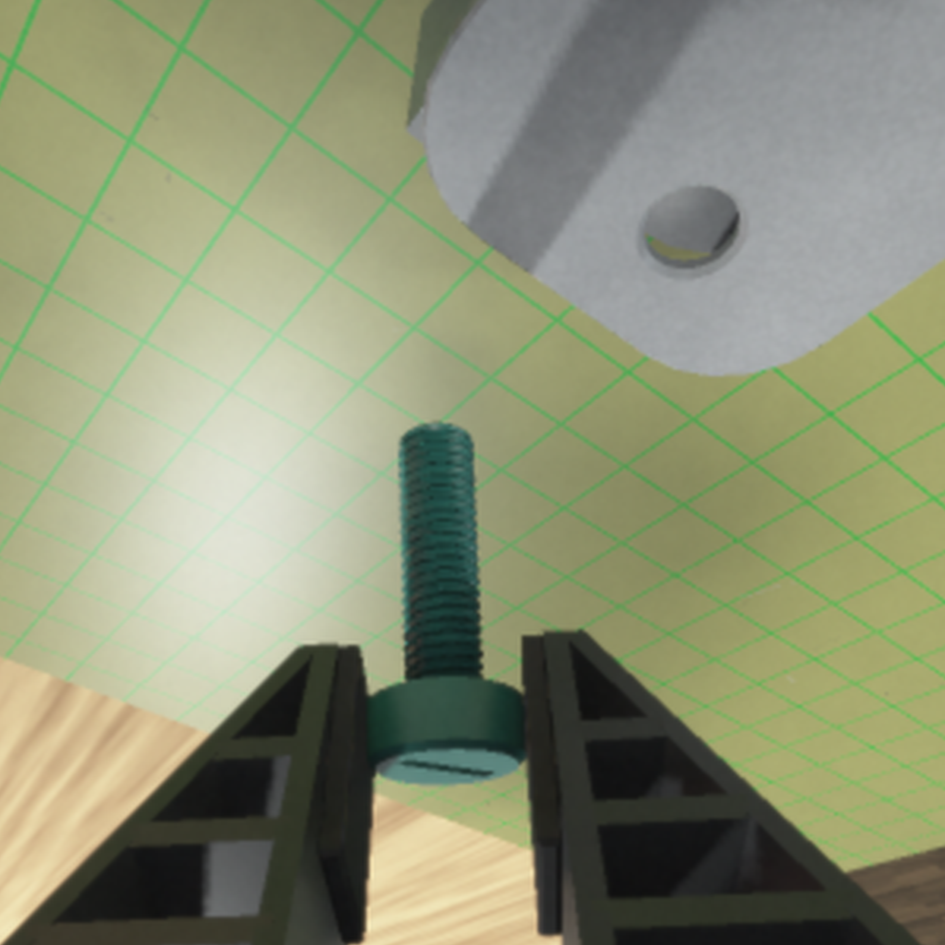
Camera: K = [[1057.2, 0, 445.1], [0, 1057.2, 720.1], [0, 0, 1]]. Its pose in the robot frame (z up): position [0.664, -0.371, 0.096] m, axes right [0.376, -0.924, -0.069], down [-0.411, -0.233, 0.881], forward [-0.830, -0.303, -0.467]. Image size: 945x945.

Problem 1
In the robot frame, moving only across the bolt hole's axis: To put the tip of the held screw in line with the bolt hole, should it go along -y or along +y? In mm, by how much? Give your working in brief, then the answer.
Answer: Move right ≈ 24.4 mm, along [0.44, -0.90, 0.00]
Move farther from the camera ≈ -16.7 mm, along [-0.90, -0.44, 0.00]
y: 24.4 × -0.9 + -16.7 × -0.44 = -14.6 mm
=> 14.6 mm -y
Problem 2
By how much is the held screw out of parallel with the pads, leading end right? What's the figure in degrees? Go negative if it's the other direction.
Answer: 0
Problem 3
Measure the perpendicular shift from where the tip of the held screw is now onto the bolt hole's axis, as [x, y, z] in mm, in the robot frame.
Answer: [25.8, -14.6, 0.0]
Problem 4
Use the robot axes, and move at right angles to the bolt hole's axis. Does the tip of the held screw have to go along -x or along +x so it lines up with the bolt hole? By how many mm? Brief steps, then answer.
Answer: Move right ≈ 24.4 mm, along [0.44, -0.90, 0.00]
Move farther from the camera ≈ -16.7 mm, along [-0.90, -0.44, 0.00]
x: 24.4 × 0.44 + -16.7 × -0.9 = 25.8 mm
=> 25.8 mm +x
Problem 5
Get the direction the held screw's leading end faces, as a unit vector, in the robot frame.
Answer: [0.14, 0.17, -0.98]
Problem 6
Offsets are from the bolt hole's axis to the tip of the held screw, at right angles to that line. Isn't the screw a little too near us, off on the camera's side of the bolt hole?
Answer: No
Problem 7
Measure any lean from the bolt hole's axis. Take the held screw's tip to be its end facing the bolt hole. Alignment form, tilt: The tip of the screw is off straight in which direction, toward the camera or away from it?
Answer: The tip is off straight by 12° toward the camera.
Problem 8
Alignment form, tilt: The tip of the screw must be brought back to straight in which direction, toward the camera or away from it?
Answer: The tip must be brought back 12° away from the camera.
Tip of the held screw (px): [435, 441]
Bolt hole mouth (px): [691, 233]
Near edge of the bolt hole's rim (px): [698, 190]
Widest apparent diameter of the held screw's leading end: 73 px
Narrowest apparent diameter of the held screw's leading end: 40 px
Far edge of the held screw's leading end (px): [438, 460]
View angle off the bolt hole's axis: 38°
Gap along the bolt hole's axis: 10.0 mm
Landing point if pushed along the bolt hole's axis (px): [442, 371]
